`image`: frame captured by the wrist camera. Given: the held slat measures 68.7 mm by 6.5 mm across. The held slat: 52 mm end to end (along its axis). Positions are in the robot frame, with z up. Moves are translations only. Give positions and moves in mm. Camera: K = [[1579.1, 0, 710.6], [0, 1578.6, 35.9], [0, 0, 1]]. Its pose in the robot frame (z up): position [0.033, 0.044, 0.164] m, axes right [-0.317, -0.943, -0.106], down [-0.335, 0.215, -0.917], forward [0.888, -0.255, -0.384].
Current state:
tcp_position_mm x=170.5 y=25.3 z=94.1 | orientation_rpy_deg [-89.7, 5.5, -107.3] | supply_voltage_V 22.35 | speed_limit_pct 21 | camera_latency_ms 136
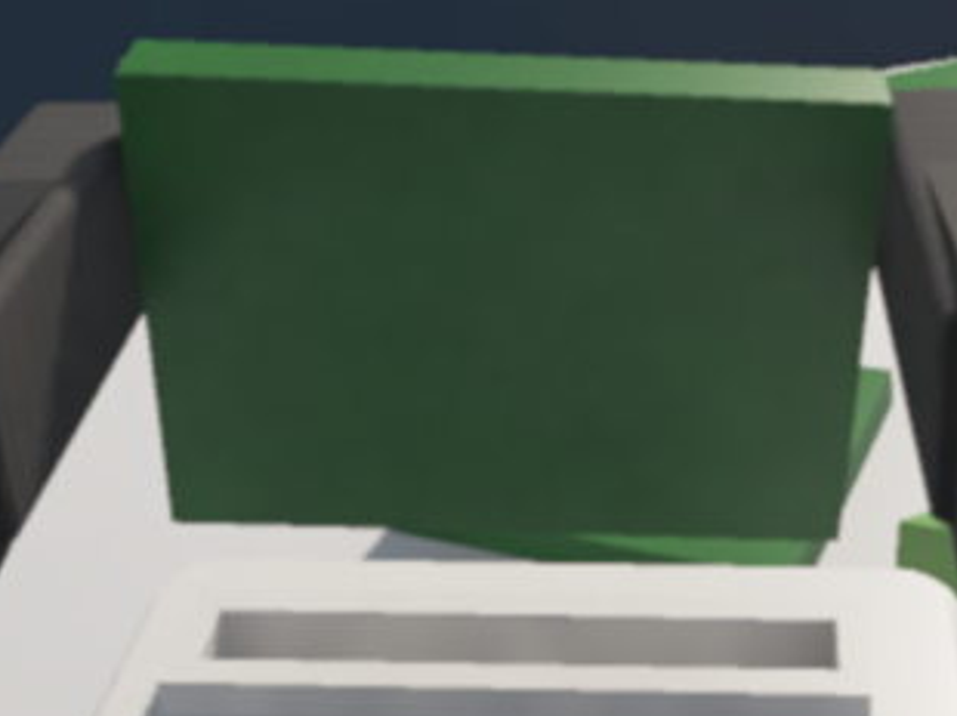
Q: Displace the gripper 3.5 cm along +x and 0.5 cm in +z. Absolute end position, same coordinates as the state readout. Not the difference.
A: x=205.5 y=25.3 z=99.1
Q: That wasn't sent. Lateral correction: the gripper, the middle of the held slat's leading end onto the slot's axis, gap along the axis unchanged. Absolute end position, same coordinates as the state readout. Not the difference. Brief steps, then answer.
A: Now at x=170.5 y=25.3 z=94.1
Move by x=0.2 y=-0.1 z=0.0
x: 170.5 + 0.2 = 170.7
y: 25.3 - 0.1 = 25.2
z: 94.1 + 0.0 = 94.1
So: x=170.7 y=25.2 z=94.1
